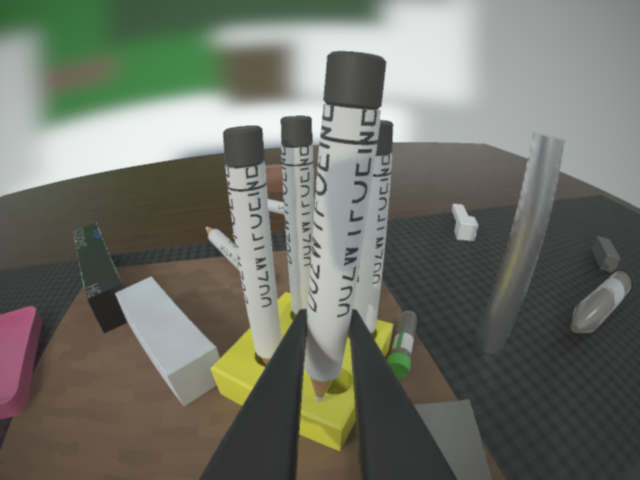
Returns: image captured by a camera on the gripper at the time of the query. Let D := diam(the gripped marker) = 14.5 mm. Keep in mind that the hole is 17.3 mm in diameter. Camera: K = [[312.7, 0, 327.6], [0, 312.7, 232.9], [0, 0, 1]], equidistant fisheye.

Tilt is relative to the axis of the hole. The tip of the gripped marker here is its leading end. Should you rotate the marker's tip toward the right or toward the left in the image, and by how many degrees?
Toward the right, 5°
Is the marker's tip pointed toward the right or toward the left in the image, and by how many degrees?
Toward the left, 5°
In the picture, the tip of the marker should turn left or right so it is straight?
right
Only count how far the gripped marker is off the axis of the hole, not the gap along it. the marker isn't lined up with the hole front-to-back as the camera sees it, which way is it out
forward, toward the camera
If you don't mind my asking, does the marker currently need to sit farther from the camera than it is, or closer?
farther
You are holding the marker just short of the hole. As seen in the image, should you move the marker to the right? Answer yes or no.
Yes
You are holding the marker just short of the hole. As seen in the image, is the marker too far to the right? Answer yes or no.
No
